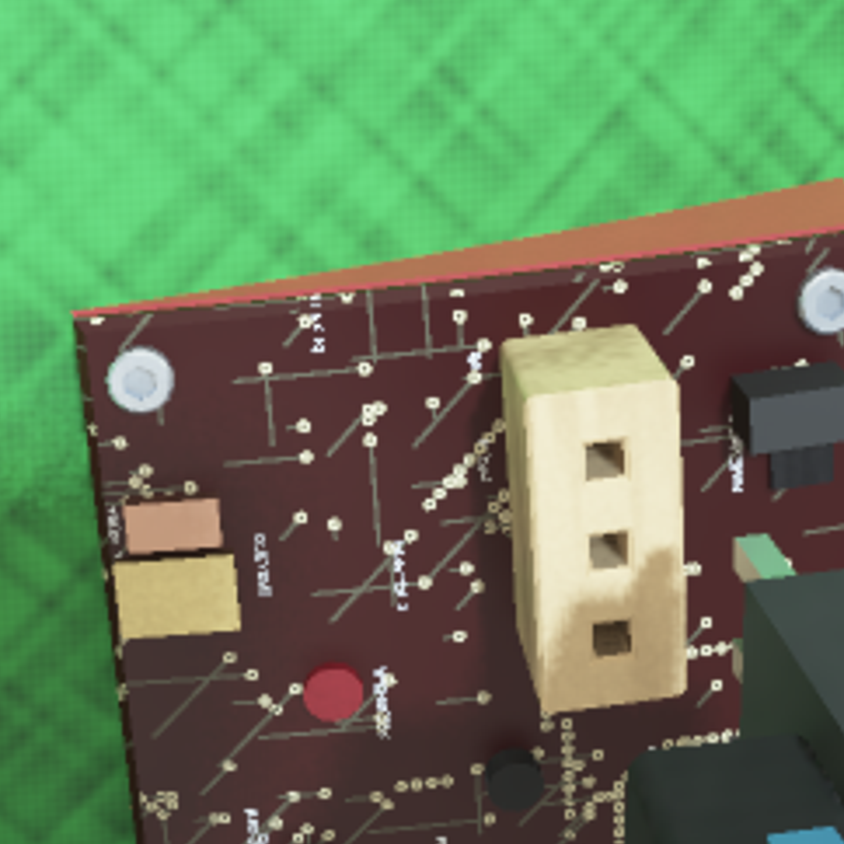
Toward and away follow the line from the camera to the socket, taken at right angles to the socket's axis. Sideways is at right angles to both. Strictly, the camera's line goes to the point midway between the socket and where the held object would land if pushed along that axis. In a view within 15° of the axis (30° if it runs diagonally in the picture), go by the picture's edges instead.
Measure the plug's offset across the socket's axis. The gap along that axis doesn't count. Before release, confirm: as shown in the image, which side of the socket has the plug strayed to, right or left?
Right
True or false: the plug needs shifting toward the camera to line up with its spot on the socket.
True
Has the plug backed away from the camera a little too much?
Yes
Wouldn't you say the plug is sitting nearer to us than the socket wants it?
No
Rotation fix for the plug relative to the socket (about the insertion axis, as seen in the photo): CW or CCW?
CCW
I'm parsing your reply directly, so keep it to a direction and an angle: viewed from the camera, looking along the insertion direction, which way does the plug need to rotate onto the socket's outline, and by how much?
counterclockwise 2°
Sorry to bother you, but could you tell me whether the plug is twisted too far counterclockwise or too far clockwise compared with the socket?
Clockwise
